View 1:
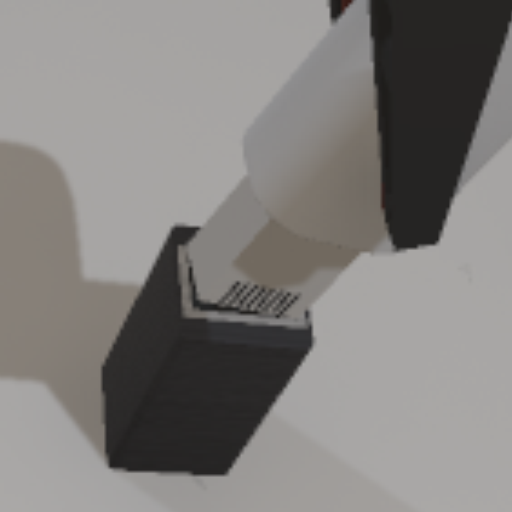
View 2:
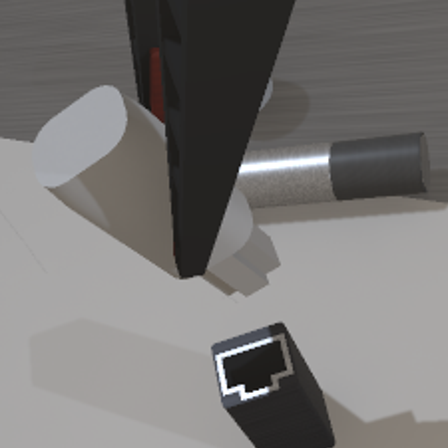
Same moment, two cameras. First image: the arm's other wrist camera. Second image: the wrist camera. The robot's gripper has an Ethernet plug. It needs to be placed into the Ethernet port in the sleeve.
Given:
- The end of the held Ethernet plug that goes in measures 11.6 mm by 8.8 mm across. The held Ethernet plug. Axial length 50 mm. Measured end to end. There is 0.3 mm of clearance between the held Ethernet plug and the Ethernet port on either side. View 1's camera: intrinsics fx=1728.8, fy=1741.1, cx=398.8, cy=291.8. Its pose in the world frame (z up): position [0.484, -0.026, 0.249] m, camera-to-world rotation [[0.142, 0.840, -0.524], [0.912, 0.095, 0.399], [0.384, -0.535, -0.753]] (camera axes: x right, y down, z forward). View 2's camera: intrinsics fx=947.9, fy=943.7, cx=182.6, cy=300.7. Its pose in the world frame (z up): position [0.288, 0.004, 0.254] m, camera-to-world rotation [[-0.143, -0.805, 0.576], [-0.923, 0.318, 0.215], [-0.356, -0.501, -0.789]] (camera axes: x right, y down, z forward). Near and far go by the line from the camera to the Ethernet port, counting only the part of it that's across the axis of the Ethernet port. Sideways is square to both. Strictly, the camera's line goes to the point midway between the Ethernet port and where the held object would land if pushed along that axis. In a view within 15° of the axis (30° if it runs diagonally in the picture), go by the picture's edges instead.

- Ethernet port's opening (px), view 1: [242, 287]
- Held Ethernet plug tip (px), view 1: [241, 283]
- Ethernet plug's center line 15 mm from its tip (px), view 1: [324, 192]
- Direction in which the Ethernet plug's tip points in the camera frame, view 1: [-0.57, 0.57, 0.60]
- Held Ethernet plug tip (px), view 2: [250, 267]
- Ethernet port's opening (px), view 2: [253, 364]
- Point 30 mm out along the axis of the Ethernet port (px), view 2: [200, 284]
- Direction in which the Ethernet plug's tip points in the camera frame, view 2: [0.54, 0.35, 0.76]
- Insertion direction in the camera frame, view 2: [0.36, 0.50, 0.79]
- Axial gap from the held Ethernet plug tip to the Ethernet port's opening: 15.9 mm
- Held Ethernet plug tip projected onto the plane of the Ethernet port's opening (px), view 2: [274, 309]
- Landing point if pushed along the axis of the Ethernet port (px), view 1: [194, 365]
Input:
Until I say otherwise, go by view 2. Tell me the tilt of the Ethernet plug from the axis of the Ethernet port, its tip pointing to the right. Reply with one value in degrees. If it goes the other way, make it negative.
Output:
14
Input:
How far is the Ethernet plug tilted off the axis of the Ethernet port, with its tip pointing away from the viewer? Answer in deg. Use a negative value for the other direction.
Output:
1
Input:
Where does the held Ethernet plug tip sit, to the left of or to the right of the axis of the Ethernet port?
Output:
Right
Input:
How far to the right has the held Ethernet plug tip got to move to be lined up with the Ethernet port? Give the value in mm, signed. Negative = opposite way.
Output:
-9.0
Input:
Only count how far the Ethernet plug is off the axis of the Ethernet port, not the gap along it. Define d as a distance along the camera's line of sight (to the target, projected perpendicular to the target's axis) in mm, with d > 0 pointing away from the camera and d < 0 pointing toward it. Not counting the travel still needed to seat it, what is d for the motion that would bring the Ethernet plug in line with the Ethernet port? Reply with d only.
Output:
-8.4
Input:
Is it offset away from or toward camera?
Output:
Away
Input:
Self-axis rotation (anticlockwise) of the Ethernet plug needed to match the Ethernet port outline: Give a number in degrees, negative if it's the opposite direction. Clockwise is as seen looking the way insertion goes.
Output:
-4
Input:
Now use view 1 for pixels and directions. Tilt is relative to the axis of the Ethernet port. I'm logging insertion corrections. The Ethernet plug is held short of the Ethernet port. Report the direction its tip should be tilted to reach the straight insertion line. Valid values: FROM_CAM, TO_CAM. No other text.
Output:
FROM_CAM
